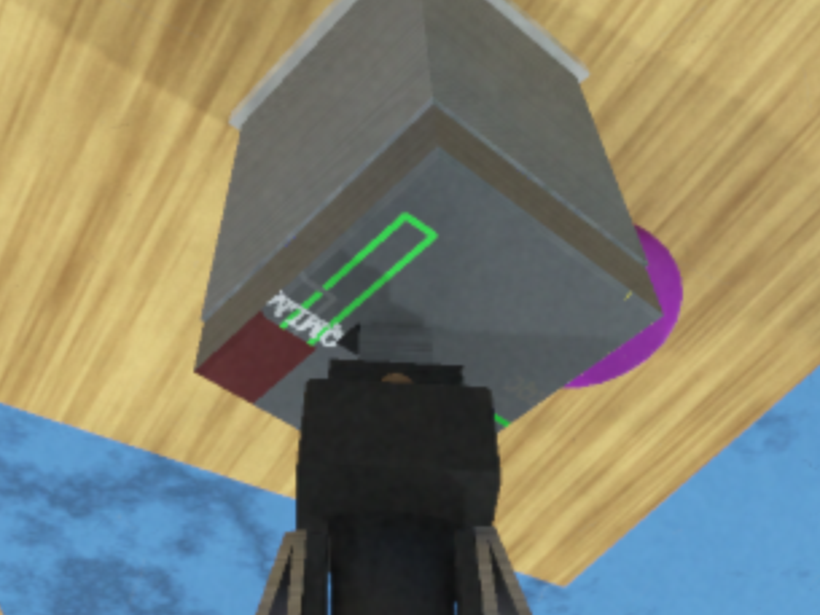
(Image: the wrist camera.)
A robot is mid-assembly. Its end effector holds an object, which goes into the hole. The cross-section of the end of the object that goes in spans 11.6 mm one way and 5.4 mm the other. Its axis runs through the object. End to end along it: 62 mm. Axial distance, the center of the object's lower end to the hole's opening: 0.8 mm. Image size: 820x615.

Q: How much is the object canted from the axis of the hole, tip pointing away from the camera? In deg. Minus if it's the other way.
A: 1

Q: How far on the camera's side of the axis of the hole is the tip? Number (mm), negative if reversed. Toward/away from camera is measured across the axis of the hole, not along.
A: 3.6

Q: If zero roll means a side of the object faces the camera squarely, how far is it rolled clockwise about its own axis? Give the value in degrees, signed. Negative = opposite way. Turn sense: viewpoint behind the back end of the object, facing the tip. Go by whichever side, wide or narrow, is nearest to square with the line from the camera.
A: 3
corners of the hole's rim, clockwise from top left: [334, 342], [357, 322], [412, 356], [389, 375]
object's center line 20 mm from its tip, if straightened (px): [398, 436]
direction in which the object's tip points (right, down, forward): [0.02, -0.54, 0.84]

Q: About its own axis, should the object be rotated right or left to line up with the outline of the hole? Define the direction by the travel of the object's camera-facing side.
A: right

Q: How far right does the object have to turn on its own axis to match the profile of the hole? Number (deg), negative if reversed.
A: 38
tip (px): [394, 337]

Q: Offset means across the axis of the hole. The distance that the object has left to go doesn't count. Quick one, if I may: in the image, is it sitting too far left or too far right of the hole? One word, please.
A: right
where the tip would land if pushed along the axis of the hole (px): [394, 333]
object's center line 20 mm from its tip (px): [394, 433]
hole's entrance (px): [374, 349]
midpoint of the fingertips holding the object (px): [390, 548]

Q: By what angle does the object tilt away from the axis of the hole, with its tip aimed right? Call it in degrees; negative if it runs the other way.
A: 2
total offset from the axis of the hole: 5.0 mm
